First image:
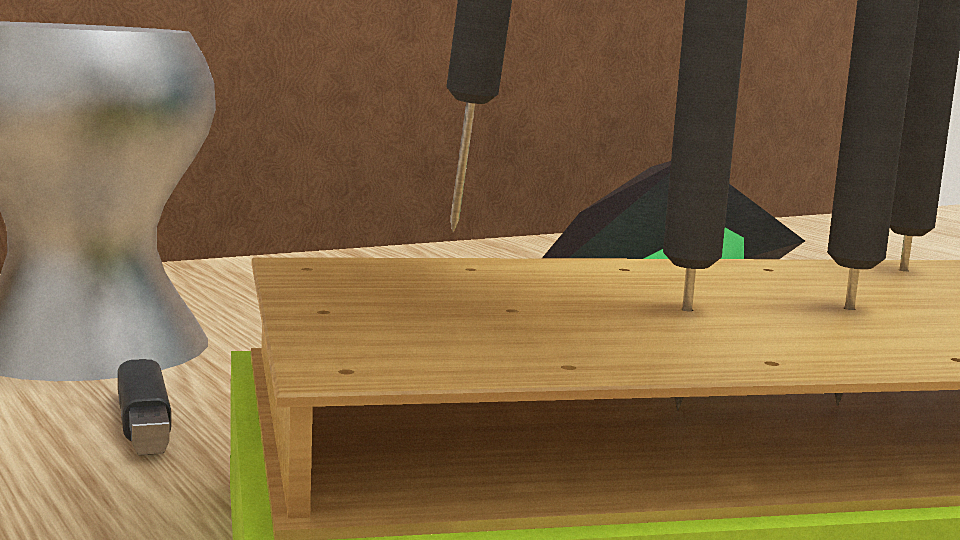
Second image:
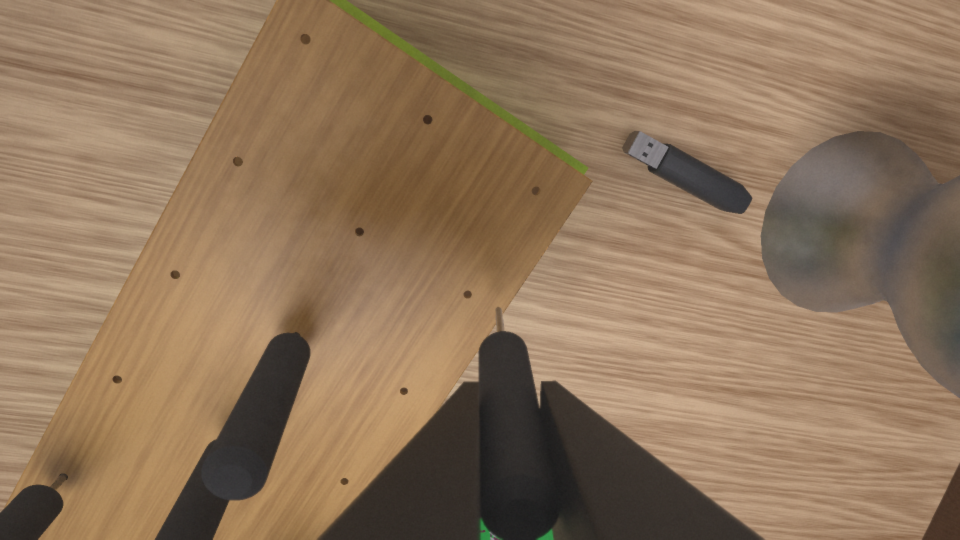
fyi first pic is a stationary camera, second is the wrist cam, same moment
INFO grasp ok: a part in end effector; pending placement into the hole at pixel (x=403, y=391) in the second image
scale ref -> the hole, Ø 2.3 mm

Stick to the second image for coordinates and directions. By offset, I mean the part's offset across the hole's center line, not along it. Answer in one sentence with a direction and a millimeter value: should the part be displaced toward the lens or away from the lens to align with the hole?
It should be displaced 21.3 mm away from the lens.
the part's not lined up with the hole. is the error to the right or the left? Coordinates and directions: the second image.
to the right
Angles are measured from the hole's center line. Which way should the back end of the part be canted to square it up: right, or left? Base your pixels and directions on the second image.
It should be canted right.
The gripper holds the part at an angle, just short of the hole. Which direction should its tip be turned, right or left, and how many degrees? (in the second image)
Left, 7 degrees
